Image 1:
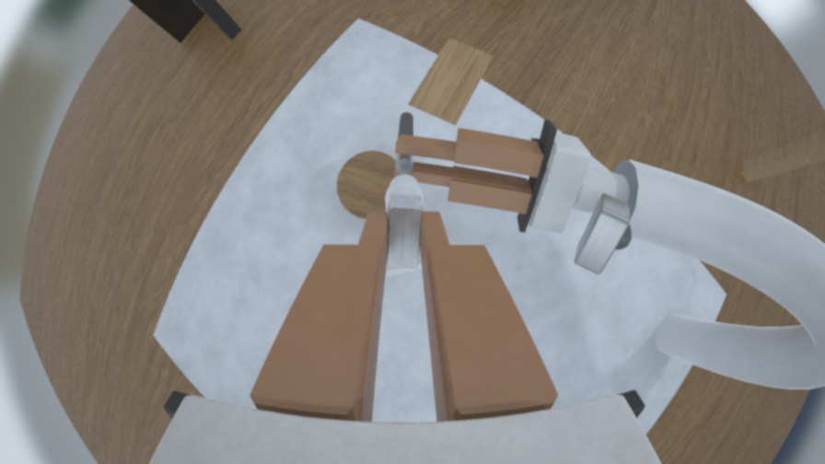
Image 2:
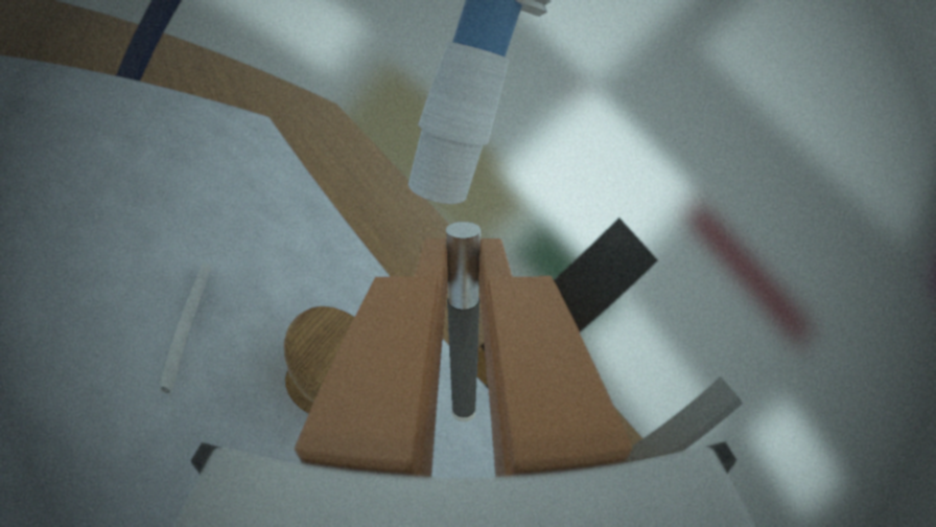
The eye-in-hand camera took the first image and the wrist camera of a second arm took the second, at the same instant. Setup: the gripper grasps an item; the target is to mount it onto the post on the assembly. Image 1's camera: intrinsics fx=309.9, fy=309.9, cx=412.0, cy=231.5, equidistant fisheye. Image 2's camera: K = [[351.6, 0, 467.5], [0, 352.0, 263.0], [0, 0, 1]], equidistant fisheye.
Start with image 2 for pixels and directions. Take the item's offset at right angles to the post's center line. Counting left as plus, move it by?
-10.3 mm

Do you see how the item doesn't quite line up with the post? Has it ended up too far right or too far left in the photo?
It's ended up too far left.

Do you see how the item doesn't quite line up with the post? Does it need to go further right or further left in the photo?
It needs to go further right.

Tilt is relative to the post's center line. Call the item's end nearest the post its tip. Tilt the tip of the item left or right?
Right

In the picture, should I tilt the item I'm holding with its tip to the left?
No
